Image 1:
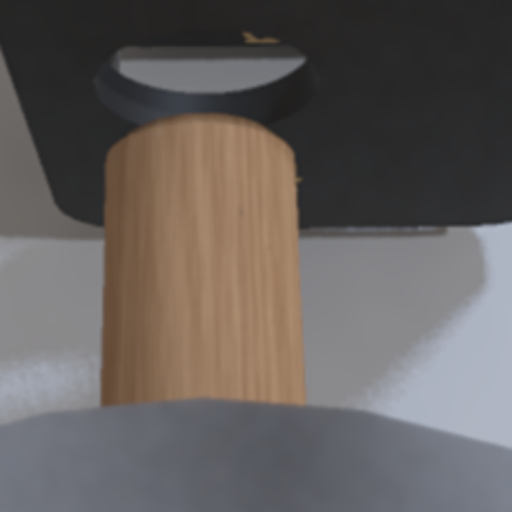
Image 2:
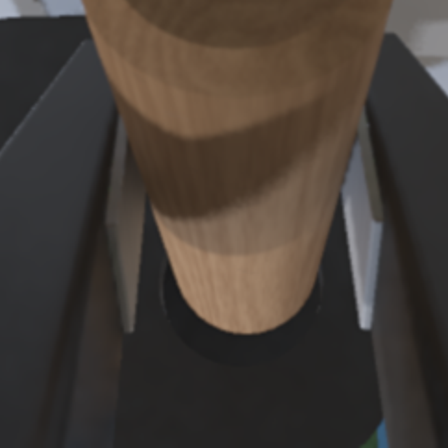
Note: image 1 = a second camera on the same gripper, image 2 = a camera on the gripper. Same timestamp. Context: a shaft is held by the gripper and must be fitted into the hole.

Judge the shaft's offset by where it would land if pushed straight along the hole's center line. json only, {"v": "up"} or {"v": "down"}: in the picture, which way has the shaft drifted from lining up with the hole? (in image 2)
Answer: {"v": "up"}
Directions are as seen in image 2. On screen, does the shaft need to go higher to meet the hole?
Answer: No
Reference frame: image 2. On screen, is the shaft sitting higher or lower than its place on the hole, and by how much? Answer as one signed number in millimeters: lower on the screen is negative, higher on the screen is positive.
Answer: +1.1 mm
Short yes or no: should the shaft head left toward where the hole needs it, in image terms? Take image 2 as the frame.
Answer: Yes
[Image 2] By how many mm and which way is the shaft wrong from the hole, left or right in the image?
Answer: 0.8 mm right
